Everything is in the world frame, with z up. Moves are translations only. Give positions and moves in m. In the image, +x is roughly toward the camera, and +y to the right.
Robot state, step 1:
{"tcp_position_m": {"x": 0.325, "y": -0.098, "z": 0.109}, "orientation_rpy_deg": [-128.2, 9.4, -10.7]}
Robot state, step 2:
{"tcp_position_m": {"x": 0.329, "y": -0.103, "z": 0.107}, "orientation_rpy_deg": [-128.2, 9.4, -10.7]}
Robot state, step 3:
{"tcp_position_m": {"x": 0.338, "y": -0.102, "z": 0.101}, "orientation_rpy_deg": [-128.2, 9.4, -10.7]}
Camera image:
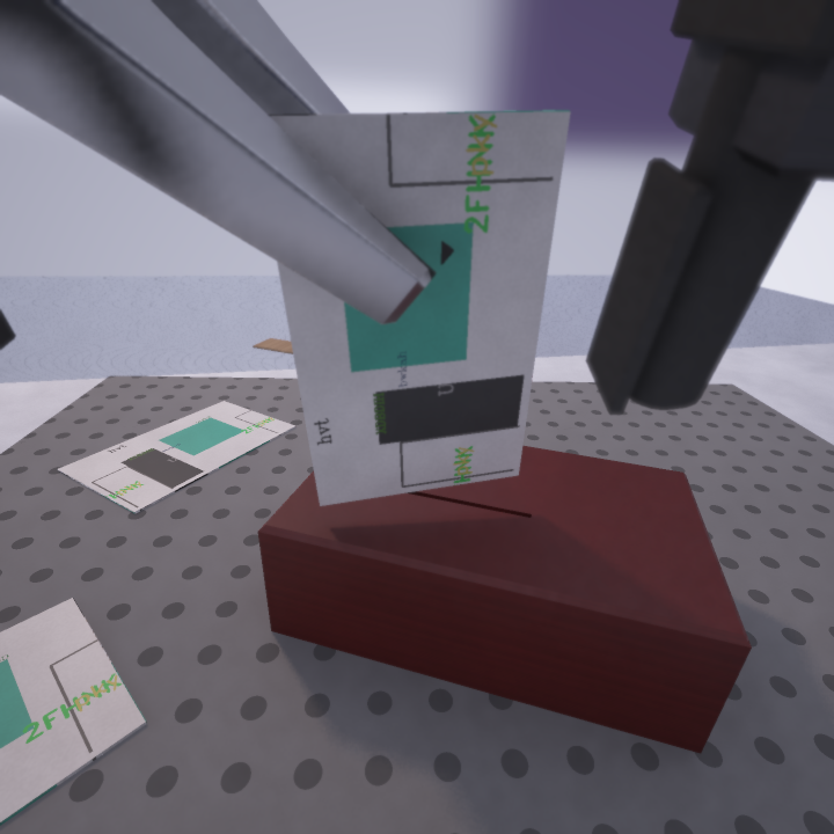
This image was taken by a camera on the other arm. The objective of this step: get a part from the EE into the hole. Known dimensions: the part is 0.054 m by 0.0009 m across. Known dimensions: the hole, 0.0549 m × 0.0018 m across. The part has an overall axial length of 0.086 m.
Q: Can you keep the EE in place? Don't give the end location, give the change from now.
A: {"x": 0.000, "y": 0.000, "z": 0.000}
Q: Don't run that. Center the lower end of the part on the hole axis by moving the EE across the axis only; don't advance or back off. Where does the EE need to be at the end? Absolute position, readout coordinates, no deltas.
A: {"x": 0.332, "y": -0.099, "z": 0.101}
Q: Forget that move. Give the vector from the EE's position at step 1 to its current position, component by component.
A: {"x": 0.013, "y": -0.004, "z": -0.008}
